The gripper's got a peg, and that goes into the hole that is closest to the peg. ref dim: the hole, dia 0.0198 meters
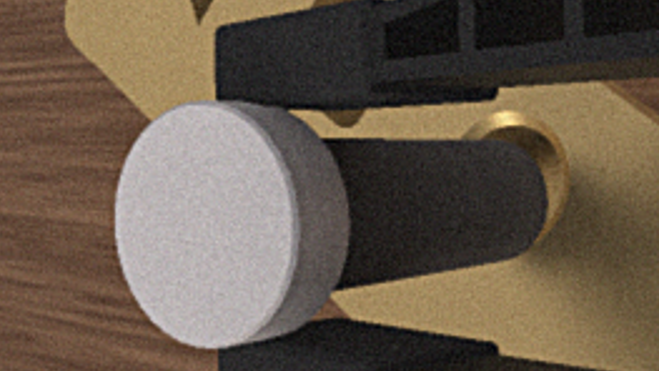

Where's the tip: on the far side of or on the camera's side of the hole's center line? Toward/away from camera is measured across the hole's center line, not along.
camera's side

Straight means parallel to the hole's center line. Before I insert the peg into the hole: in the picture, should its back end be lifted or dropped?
Lifted
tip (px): (493, 201)
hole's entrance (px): (505, 181)
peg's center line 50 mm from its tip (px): (303, 216)
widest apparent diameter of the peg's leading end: 122 px
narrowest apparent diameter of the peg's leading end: 106 px
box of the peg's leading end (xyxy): [441, 139, 548, 262]
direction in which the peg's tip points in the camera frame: [0.68, -0.02, 0.74]

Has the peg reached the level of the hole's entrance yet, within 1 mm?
no
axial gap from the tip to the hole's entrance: 11 mm
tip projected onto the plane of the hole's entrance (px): (521, 207)
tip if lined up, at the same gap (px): (477, 173)
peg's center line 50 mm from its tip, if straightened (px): (310, 158)
